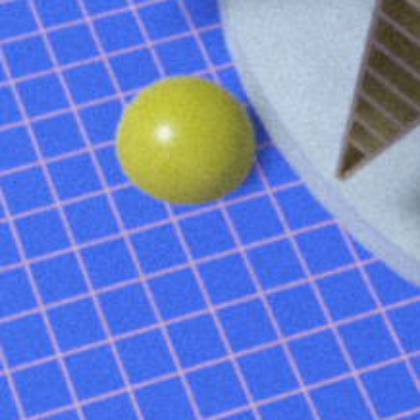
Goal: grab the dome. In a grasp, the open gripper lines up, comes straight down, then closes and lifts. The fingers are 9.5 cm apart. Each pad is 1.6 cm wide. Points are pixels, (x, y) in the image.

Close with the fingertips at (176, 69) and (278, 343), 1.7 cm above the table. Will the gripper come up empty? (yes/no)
yes
